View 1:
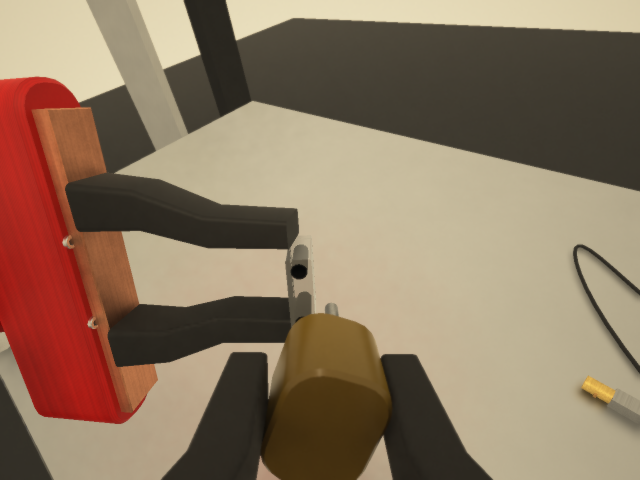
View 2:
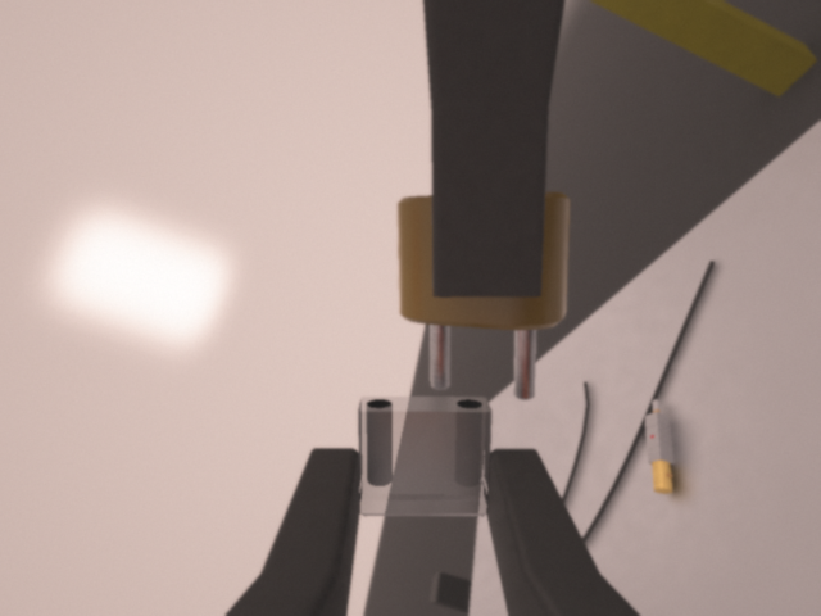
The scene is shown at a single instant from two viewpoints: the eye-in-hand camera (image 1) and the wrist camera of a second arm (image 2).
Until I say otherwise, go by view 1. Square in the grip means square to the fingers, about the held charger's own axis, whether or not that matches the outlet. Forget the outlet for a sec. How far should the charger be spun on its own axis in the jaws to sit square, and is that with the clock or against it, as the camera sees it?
18 degrees against the clock

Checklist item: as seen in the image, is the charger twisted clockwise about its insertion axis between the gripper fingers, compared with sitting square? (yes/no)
Yes

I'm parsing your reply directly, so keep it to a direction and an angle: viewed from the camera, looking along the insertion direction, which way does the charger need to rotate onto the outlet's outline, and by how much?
counterclockwise 22°

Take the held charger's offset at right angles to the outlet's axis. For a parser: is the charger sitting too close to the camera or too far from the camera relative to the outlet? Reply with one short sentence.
It is too far from the camera.

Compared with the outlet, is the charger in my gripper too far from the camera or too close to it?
It's too far from the camera.

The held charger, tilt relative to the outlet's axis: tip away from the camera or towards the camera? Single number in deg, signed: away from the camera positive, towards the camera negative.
1

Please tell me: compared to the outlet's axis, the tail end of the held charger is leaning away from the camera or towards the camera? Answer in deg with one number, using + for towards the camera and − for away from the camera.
1
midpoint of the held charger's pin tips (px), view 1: (321, 331)
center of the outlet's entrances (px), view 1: (301, 298)
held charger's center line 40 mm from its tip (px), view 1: (324, 427)
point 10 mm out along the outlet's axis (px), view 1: (300, 314)
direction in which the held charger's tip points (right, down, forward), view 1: [-0.01, -0.32, 0.95]
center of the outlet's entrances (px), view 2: (424, 403)
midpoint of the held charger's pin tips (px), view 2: (480, 392)
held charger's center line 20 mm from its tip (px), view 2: (481, 303)
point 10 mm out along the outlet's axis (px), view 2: (424, 357)
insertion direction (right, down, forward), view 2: [0.00, 0.99, 0.16]
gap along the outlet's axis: 0.4 mm
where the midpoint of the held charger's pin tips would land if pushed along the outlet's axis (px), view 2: (480, 393)
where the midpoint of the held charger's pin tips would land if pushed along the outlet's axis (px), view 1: (321, 330)
